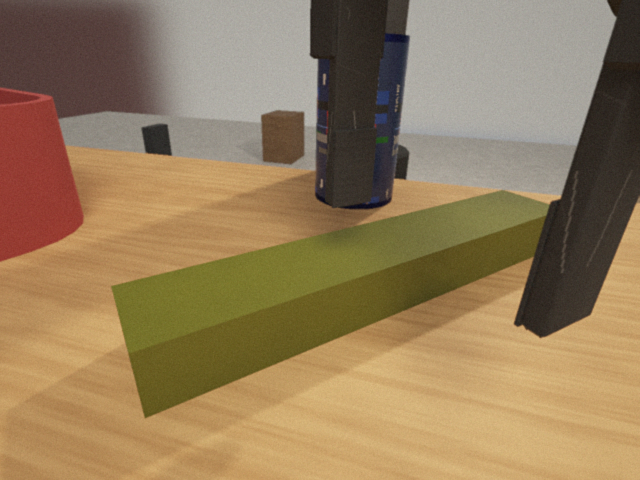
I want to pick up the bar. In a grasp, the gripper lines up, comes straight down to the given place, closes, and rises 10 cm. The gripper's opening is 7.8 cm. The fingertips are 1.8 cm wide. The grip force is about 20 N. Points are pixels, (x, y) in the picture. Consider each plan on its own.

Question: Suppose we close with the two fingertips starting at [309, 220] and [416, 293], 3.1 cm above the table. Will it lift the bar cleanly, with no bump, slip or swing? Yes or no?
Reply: No

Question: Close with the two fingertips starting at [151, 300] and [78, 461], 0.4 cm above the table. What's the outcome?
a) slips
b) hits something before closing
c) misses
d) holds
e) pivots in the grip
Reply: a

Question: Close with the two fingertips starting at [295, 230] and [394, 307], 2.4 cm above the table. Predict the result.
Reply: It's held firmly, and lifts cleanly.

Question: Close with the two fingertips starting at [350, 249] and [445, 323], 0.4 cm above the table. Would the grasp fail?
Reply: No.

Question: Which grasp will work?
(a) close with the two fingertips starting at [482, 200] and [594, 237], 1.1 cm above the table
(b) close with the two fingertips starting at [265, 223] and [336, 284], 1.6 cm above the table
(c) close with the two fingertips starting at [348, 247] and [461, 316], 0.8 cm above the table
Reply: (c)

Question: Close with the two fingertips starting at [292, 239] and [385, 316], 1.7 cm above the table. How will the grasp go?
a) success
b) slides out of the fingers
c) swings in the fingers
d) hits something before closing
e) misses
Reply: a

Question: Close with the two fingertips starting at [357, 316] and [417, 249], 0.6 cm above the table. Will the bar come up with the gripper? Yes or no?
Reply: No
